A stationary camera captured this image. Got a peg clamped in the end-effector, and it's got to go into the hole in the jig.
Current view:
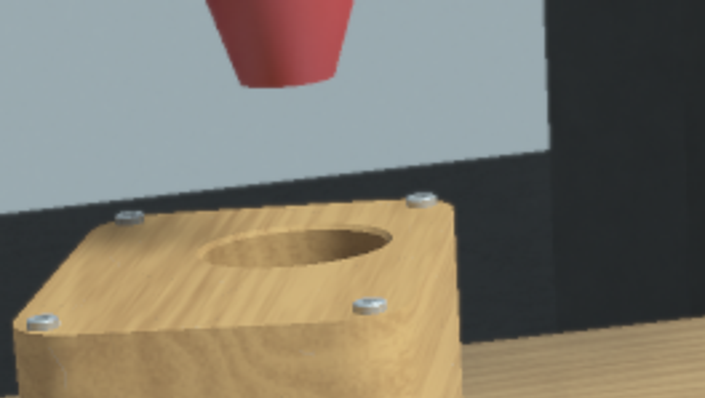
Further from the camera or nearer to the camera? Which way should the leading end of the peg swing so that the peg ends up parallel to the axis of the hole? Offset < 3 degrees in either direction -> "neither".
neither
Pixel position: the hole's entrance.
(293, 245)
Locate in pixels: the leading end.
(287, 79)
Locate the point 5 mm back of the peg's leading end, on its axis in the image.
(285, 46)
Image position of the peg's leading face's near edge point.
(287, 87)
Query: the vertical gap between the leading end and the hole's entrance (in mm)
25.5 mm
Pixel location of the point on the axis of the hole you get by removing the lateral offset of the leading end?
(283, 80)
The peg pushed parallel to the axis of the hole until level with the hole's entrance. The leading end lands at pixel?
(298, 243)
